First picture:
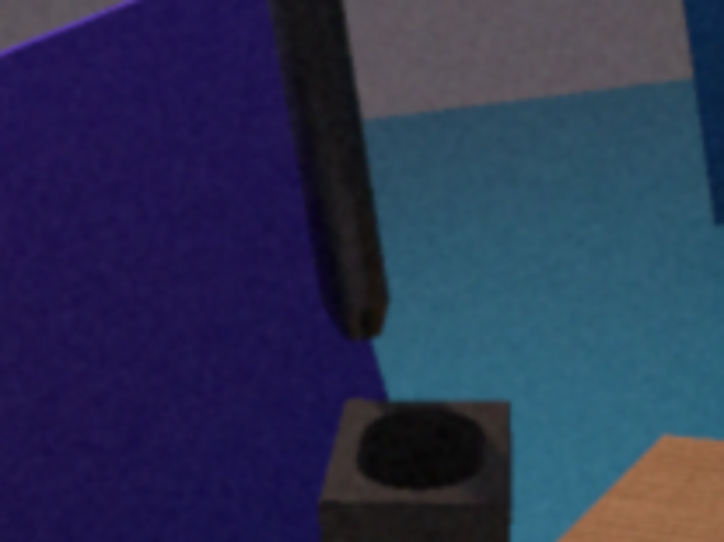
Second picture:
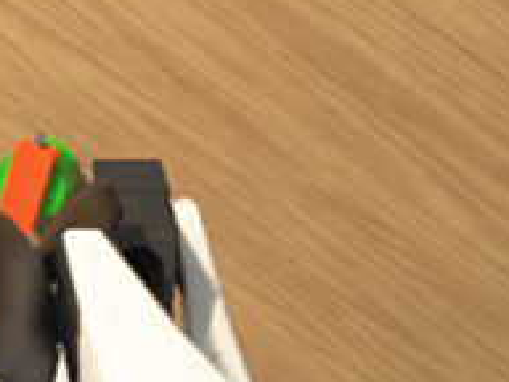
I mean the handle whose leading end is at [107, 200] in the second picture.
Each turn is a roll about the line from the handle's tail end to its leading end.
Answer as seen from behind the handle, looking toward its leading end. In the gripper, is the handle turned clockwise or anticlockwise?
Anticlockwise

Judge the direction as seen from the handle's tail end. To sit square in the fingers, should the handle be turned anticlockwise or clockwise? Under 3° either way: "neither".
Clockwise

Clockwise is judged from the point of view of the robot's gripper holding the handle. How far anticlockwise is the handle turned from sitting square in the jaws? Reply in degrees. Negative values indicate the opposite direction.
21
